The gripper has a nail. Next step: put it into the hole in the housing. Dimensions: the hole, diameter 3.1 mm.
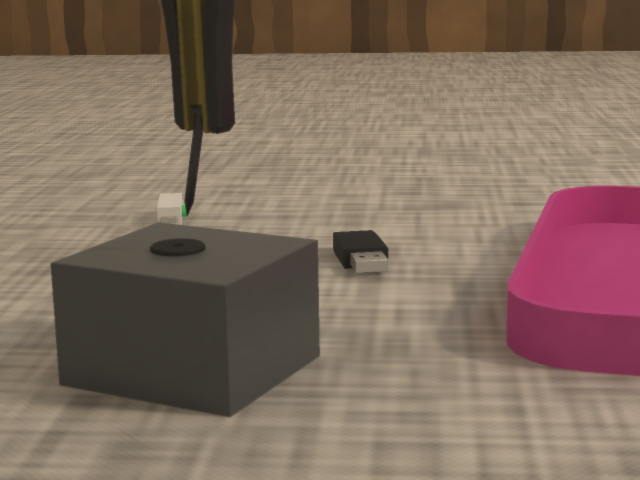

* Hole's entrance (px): (177, 244)
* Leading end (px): (187, 215)
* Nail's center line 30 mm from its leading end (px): (200, 110)
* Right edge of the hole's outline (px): (183, 244)
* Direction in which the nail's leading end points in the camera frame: [-0.16, 0.92, 0.35]
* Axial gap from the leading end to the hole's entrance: 9 mm
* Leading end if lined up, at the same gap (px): (176, 212)
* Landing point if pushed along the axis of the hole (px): (188, 248)
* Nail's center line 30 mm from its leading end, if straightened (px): (182, 106)

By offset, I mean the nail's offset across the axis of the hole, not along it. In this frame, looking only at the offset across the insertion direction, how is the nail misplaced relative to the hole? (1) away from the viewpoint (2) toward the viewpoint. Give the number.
2

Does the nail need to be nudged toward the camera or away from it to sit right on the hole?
Away from it

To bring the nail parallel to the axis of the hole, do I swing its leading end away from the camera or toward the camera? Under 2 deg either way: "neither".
Toward

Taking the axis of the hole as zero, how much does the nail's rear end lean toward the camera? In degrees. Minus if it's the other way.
8

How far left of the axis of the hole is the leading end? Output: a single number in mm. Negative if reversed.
-3

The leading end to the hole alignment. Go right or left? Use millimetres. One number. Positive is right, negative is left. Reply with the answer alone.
-3

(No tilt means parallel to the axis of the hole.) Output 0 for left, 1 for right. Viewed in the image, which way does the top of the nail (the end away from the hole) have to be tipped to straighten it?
0
